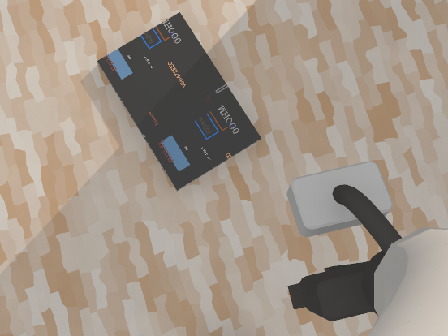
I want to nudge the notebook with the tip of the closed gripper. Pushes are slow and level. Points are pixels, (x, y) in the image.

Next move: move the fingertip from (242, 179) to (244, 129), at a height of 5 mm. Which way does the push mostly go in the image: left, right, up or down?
up

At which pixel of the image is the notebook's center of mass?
(178, 100)

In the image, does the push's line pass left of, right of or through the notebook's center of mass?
Right of it

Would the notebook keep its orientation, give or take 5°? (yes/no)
no
